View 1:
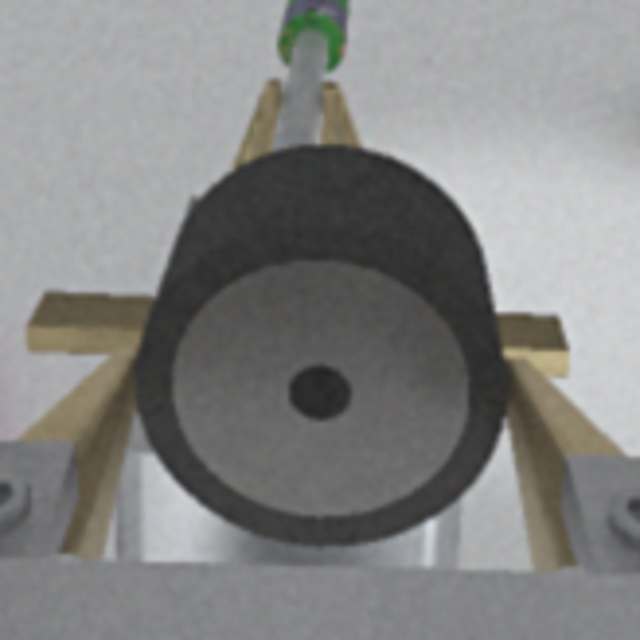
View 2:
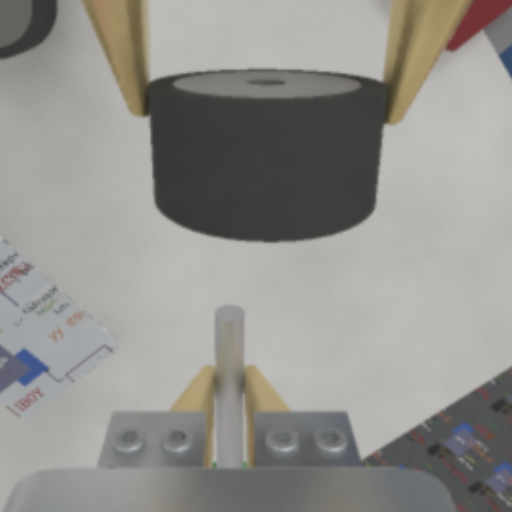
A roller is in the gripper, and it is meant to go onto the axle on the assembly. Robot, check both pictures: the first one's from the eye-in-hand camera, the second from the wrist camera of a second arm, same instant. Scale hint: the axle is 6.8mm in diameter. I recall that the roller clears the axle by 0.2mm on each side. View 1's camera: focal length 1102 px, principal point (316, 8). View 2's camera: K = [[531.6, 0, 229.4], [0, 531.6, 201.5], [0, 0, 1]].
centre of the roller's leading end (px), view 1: (328, 288)
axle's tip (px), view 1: (294, 147)
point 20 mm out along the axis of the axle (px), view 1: (284, 208)
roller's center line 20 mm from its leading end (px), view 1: (320, 383)
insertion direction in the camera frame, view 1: [0.05, -0.29, 0.96]
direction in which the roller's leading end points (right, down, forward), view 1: [0.05, -0.28, 0.96]
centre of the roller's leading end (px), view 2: (263, 198)
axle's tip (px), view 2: (229, 312)
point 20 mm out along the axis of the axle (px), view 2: (229, 229)
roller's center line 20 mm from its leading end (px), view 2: (265, 92)
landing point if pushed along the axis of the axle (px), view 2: (260, 329)
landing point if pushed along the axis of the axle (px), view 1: (335, 187)
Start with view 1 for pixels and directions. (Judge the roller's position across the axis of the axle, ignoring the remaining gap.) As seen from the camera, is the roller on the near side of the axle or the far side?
far
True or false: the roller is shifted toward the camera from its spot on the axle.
False
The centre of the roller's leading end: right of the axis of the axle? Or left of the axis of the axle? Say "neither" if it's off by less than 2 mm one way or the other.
right
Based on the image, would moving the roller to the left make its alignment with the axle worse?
No
